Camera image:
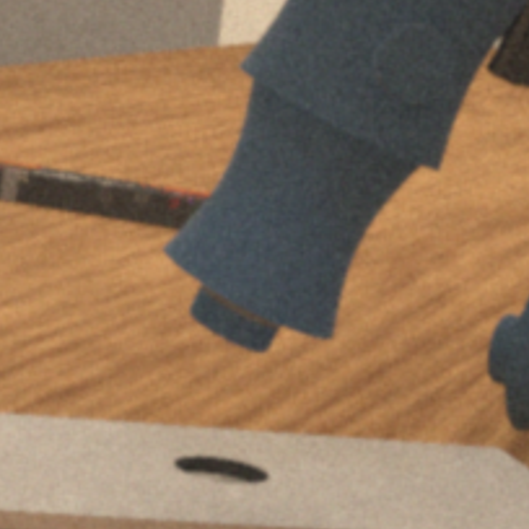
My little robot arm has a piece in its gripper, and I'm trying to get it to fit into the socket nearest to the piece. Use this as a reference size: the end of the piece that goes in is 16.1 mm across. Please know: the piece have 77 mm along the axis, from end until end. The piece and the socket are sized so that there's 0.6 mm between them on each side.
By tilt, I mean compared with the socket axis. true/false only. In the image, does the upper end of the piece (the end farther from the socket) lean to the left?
false
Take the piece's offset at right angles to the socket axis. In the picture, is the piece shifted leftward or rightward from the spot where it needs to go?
It's shifted leftward.
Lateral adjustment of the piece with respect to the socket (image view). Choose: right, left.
Right
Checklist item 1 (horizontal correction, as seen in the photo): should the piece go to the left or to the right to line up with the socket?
Right
